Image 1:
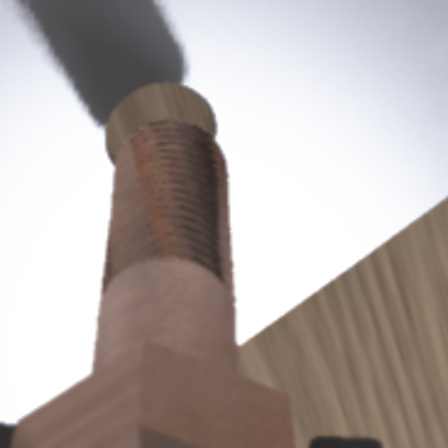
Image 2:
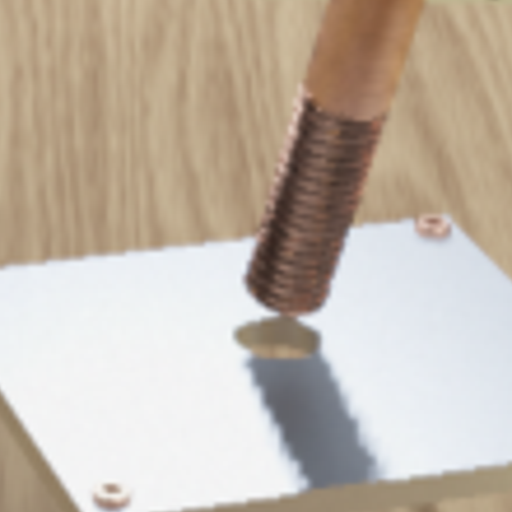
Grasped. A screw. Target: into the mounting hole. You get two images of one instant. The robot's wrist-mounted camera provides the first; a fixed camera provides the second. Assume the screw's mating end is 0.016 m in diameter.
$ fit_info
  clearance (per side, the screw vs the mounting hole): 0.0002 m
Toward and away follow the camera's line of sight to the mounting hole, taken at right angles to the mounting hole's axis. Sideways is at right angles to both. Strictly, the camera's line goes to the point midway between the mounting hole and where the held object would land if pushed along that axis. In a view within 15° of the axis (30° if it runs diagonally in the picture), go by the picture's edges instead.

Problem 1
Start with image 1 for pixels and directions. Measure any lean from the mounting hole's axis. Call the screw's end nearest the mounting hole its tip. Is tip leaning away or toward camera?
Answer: away
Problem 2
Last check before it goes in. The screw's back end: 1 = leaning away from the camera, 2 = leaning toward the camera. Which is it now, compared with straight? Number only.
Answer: 2
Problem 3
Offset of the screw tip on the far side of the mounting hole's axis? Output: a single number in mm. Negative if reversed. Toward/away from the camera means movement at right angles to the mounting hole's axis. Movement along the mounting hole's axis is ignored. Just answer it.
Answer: 0
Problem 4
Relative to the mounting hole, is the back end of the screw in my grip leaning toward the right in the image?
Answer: No
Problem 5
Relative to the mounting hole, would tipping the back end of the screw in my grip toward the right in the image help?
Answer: Yes
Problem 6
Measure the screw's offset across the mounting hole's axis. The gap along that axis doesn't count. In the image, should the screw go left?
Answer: No
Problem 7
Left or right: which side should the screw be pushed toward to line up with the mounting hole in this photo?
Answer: right
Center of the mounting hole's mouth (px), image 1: (161, 135)
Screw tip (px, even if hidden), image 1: (171, 171)
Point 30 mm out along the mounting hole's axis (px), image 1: (212, 249)
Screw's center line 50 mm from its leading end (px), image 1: (165, 349)
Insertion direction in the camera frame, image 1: [-0.22, -0.58, 0.78]
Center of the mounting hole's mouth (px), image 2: (277, 337)
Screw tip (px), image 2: (284, 291)
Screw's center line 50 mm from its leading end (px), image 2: (356, 62)
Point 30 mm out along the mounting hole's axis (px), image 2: (287, 183)
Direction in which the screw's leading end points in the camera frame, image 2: [-0.23, 0.77, 0.60]
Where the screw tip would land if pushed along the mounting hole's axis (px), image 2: (281, 336)
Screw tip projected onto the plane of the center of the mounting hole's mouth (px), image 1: (157, 140)
